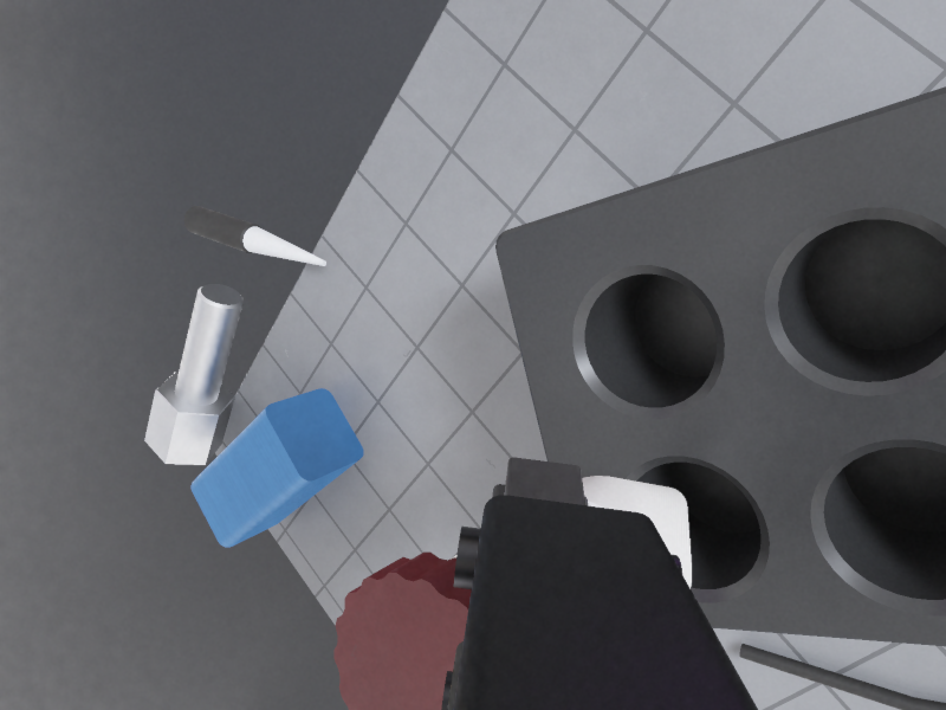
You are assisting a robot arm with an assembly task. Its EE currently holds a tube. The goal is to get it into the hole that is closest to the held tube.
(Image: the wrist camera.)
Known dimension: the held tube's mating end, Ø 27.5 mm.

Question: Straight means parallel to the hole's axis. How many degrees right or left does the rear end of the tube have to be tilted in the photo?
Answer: 4° right.

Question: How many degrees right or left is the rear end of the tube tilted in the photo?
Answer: 4° left.

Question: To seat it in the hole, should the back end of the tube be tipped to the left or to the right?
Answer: right

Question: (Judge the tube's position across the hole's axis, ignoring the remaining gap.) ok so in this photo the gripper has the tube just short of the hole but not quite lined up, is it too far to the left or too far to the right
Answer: too far to the left

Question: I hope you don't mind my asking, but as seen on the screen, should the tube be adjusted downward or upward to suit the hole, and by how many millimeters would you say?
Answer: Downward, 8.5 mm

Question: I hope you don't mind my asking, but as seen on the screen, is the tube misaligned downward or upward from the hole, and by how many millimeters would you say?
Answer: Upward, 8.5 mm
